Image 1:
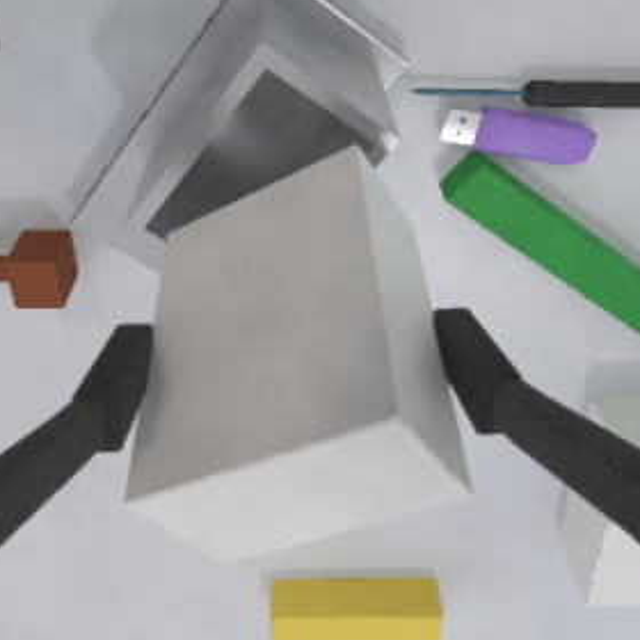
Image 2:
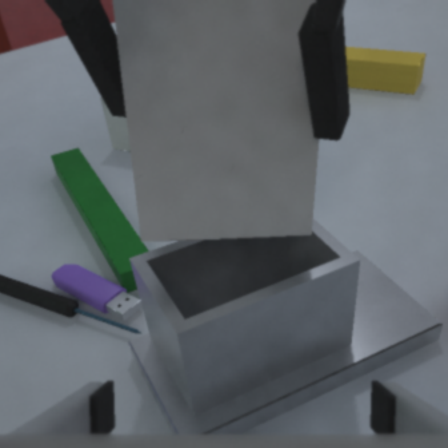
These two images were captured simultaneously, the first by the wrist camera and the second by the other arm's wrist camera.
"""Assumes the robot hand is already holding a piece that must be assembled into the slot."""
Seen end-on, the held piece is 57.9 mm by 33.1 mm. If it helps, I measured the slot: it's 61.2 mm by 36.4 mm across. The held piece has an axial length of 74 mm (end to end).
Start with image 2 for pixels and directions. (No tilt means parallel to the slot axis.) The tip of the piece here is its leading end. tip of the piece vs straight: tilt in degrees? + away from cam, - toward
-9°
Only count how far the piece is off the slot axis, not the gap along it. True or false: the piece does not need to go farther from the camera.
True
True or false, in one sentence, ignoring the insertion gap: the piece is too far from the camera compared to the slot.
True, it is too far from the camera.
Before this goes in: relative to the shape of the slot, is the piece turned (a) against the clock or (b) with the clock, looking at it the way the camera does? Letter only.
b
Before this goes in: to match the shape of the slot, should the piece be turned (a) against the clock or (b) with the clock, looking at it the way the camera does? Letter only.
a
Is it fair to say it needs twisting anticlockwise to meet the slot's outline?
Yes
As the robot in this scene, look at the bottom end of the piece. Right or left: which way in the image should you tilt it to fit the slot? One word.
right
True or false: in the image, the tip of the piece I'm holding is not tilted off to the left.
False
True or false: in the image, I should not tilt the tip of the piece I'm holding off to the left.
True
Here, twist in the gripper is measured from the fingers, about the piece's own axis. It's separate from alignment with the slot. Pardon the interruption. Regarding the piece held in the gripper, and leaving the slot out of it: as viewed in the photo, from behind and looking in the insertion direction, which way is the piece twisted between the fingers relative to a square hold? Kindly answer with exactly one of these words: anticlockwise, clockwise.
anticlockwise
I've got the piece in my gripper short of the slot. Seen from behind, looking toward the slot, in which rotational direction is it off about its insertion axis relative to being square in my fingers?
Counter-clockwise
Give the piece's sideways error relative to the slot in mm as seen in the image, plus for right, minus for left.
-5.0 mm
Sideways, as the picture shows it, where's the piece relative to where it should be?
Too far left
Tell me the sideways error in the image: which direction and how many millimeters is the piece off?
Left, 5.0 mm
